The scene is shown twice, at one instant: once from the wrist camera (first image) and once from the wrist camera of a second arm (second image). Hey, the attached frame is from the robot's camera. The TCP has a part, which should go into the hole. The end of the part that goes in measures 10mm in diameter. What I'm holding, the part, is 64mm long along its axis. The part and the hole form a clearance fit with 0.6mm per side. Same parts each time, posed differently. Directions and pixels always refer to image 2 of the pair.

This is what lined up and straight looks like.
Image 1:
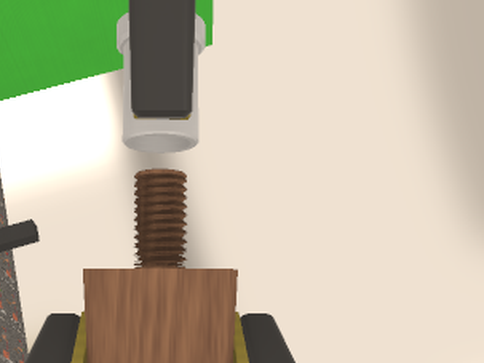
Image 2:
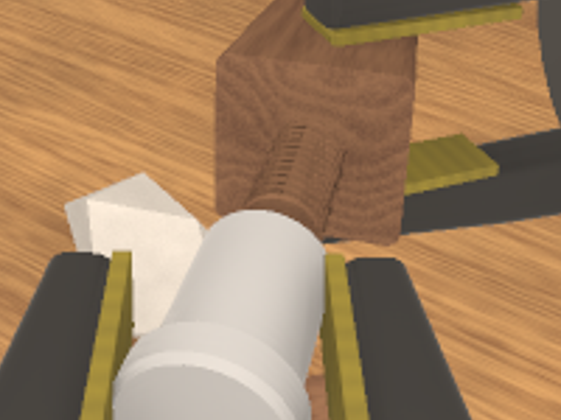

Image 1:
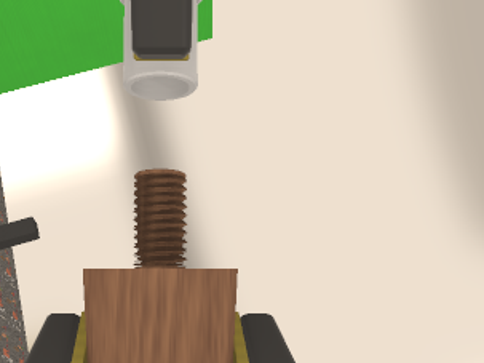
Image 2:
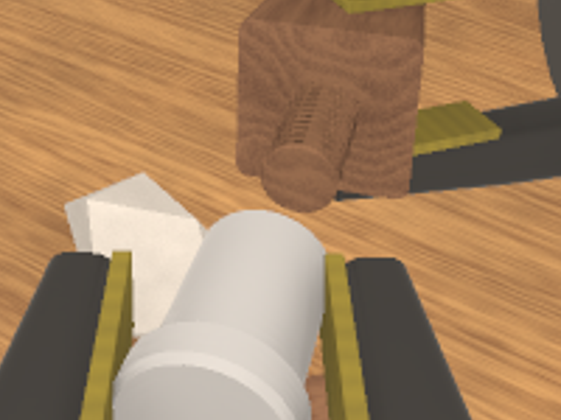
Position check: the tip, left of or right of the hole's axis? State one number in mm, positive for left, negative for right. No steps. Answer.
0

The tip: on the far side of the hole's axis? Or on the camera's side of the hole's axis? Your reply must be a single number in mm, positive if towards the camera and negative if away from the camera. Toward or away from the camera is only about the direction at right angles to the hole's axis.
0
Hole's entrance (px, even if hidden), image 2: (266, 264)

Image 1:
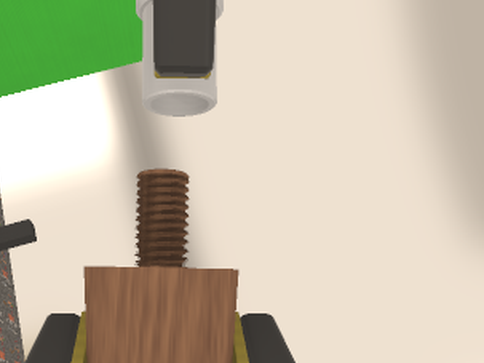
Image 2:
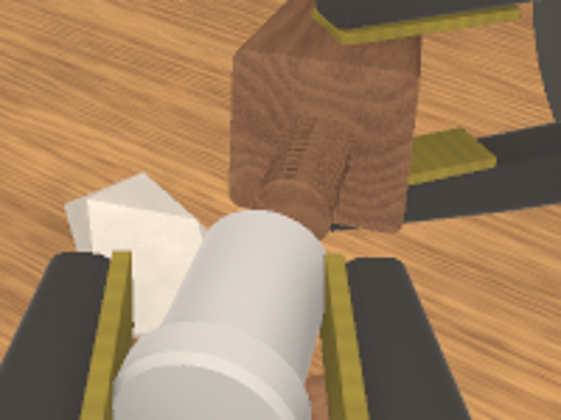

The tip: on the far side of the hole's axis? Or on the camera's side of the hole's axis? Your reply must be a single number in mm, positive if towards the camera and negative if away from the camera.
-3
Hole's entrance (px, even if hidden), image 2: (266, 264)

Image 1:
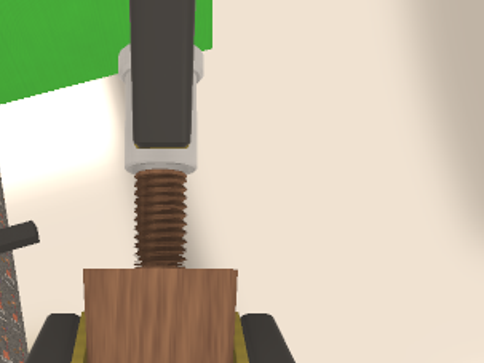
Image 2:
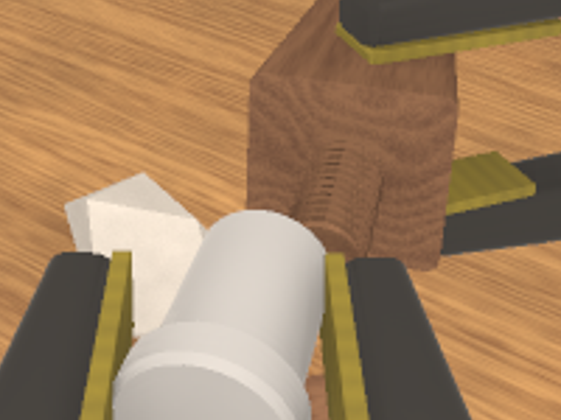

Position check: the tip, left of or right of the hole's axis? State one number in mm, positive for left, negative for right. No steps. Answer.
-5
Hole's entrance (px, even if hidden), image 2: (266, 264)

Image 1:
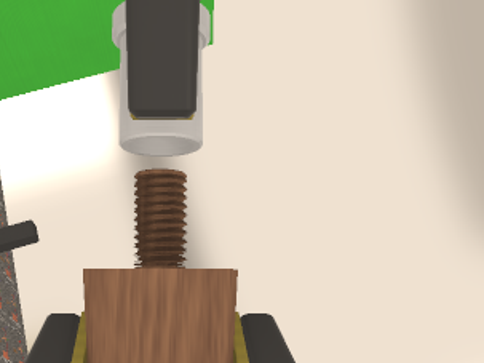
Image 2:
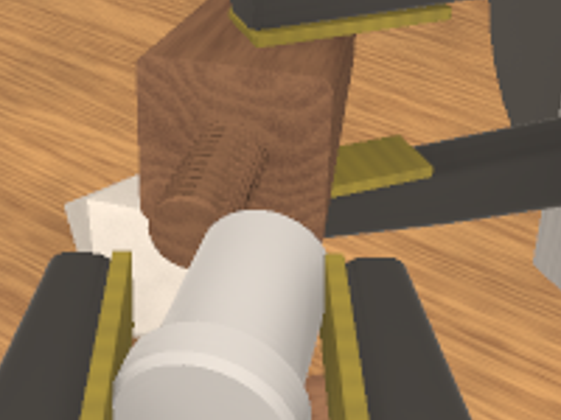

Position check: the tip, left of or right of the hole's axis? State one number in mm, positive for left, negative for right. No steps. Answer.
9
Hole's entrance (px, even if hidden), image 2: (266, 264)
